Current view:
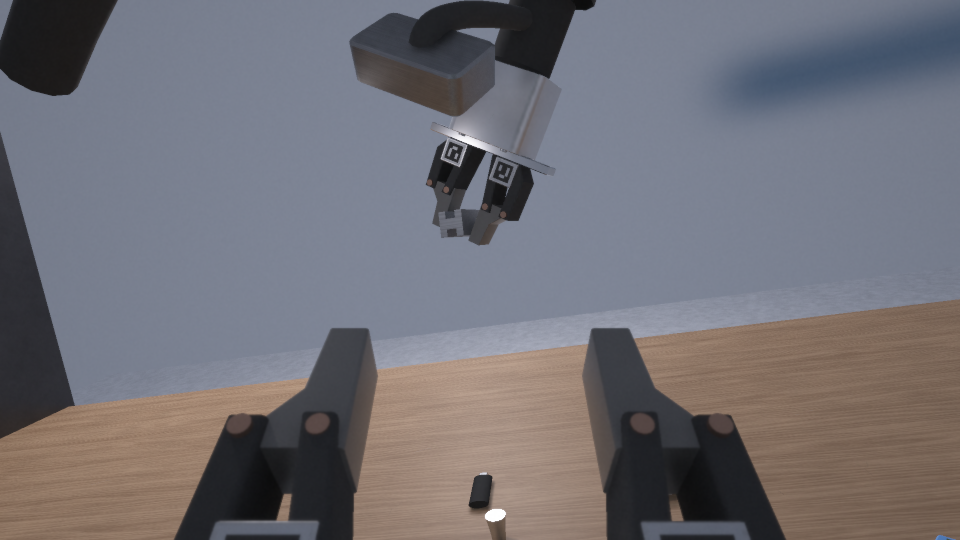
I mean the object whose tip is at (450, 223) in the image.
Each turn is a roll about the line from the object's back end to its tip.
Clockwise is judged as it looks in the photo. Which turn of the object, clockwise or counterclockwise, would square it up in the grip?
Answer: clockwise

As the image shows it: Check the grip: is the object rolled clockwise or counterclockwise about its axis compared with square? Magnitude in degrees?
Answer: 29° counterclockwise

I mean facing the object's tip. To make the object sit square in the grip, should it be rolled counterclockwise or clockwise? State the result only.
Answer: clockwise
